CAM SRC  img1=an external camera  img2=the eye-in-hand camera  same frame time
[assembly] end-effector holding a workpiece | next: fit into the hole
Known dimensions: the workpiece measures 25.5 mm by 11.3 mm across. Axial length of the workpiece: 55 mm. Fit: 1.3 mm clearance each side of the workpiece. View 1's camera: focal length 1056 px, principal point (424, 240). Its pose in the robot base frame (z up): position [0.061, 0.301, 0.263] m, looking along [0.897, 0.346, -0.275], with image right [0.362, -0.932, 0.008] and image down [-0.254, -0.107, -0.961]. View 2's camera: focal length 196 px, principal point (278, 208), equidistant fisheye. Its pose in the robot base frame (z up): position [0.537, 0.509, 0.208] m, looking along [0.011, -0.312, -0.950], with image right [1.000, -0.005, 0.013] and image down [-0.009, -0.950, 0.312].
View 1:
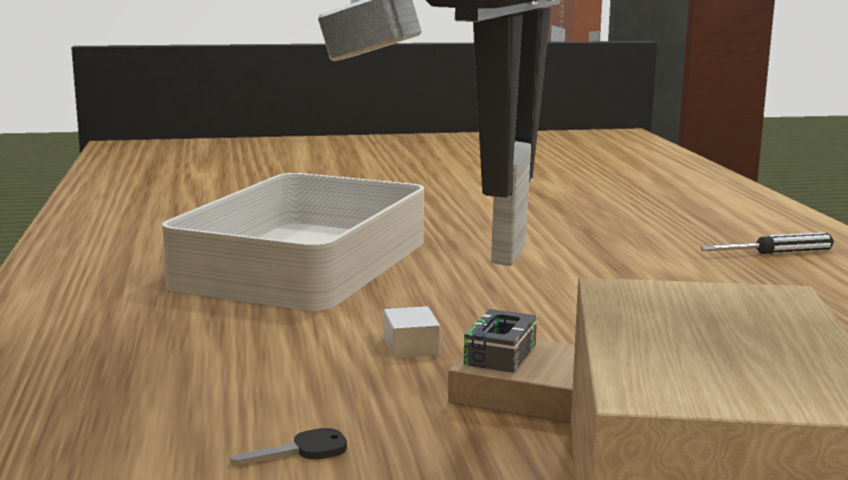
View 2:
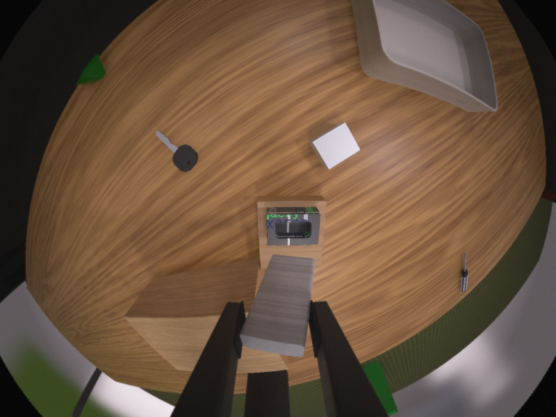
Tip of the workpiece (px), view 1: (508, 252)
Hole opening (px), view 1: (501, 324)
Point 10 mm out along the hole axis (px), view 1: (501, 305)
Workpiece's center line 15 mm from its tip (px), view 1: (509, 226)
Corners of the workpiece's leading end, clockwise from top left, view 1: (505, 239), (526, 243), (511, 267), (489, 262)
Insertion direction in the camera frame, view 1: [-0.01, 0.96, 0.28]
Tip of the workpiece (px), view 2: (292, 263)
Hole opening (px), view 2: (293, 230)
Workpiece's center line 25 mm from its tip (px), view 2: (285, 294)
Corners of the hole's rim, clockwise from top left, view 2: (274, 222), (312, 221), (311, 238), (275, 238)
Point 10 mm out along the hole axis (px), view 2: (294, 236)
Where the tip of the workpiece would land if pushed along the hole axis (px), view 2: (288, 234)
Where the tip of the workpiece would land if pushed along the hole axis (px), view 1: (506, 327)
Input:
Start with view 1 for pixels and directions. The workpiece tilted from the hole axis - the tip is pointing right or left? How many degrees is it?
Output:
1 degree left
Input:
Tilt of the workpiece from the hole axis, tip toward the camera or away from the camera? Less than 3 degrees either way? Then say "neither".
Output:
Away
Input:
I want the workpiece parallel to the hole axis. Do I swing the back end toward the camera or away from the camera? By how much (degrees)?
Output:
13 degrees away
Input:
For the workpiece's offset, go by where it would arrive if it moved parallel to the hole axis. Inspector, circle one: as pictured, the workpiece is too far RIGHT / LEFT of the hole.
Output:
Right
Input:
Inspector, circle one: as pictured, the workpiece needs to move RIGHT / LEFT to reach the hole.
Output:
Left
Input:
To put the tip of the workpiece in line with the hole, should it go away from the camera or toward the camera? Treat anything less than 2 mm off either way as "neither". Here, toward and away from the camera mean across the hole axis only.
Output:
Away
